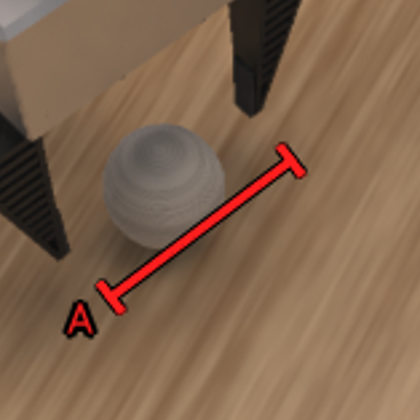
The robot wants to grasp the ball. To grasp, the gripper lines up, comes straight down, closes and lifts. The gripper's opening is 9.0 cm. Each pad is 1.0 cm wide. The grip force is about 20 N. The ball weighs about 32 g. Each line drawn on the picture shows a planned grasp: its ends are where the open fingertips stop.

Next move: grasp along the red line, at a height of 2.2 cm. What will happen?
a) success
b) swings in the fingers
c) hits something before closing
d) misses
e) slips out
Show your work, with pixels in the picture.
Open fingertips: (110, 297) and (290, 160)
Way in: clear.
The fingers overlap it by 1.5 cm from their tips.
They meet a corner or a slope.
That's too steep for friction to hold.
Answer: e
